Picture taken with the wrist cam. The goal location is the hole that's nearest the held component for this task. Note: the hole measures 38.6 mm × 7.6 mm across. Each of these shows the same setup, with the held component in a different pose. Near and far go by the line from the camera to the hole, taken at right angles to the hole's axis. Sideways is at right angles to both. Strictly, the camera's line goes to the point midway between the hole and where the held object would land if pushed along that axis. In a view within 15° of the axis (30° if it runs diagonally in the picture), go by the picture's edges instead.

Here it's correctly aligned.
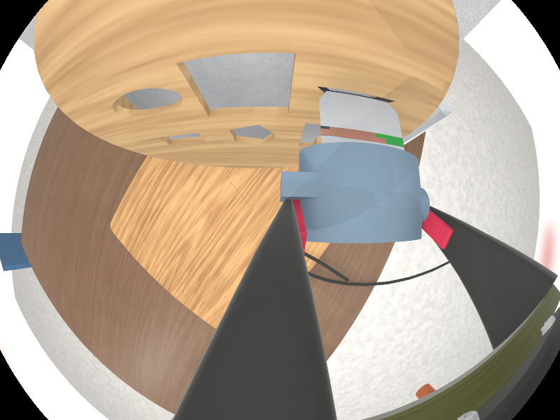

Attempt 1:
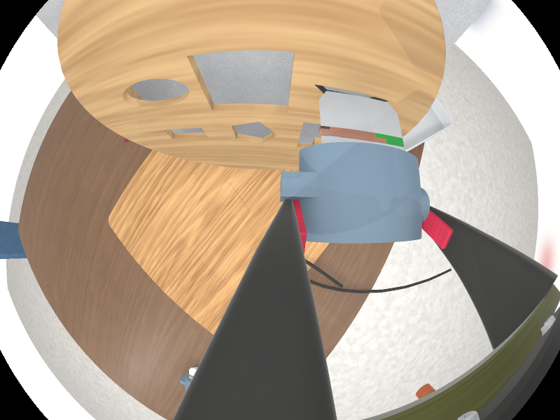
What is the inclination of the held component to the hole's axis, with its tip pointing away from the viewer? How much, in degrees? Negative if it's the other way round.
-4
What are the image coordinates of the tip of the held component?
[356, 99]
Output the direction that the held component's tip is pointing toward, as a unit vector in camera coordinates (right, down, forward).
[0.02, -1.00, 0.06]

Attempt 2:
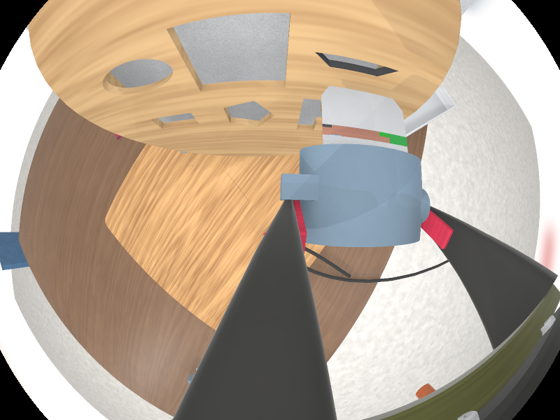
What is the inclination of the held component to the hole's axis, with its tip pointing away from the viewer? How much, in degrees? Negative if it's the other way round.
-5
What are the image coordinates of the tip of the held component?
[360, 94]
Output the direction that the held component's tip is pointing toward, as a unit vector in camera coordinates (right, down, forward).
[0.02, -1.00, -0.03]

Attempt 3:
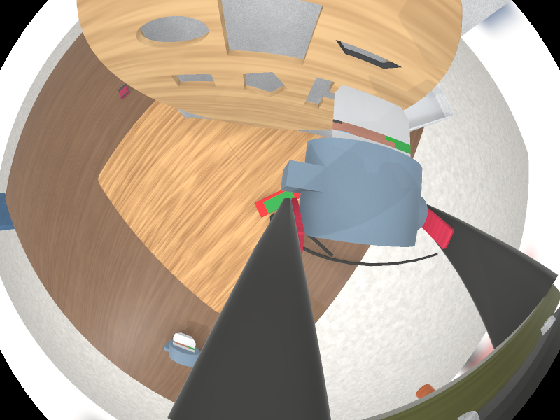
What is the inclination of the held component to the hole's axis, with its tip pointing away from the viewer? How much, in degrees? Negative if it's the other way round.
0
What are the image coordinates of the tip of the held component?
[371, 98]
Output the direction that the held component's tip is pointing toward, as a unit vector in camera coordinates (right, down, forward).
[0.14, -0.99, -0.01]

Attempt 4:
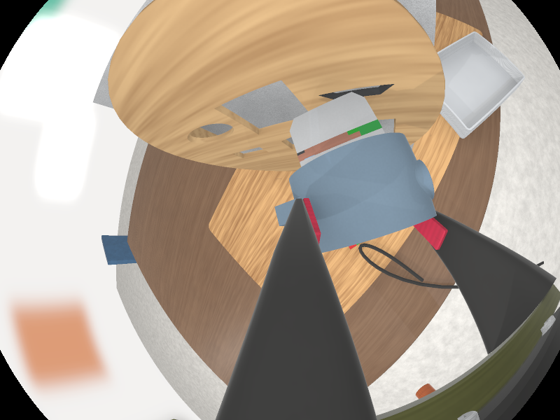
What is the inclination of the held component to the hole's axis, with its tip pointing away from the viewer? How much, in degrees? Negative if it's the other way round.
3
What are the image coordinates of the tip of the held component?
[324, 107]
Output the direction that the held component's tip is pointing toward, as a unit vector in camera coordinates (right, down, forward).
[-0.24, -0.95, 0.21]

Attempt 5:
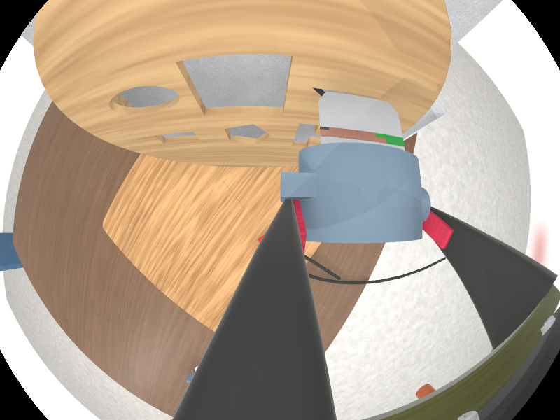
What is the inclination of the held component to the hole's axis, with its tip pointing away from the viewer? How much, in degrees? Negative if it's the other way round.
0
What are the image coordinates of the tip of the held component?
[356, 99]
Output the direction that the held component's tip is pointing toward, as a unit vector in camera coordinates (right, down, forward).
[0.02, -1.00, 0.06]

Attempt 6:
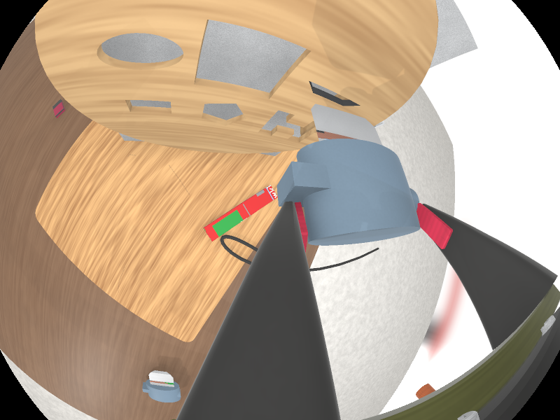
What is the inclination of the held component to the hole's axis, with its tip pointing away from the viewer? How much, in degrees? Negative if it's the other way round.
13
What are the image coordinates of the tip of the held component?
[339, 114]
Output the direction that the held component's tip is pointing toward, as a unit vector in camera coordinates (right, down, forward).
[-0.08, -0.94, 0.32]

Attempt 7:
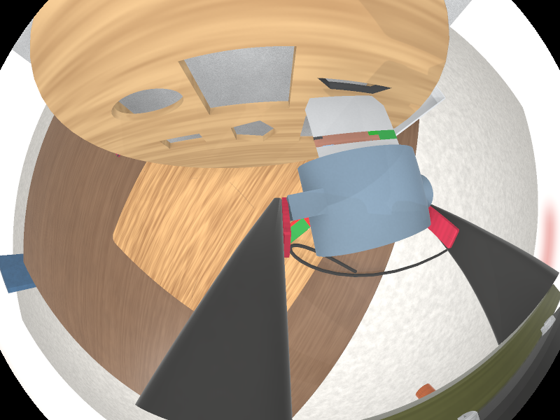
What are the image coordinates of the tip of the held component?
[340, 99]
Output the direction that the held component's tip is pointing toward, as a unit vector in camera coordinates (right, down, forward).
[-0.21, -0.98, 0.07]
